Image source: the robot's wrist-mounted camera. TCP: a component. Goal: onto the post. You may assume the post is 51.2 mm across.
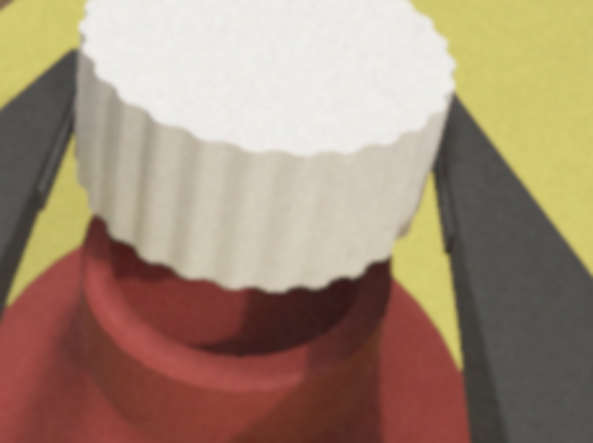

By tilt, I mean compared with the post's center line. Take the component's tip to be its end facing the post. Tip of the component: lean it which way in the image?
Right
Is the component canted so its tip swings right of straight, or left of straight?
Left
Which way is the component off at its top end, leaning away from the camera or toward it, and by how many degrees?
Away from the camera, 4°
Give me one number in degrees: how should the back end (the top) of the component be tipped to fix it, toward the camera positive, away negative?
+4°
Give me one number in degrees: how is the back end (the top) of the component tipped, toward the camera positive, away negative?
-4°
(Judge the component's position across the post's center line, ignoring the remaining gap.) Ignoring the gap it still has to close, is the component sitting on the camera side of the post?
No
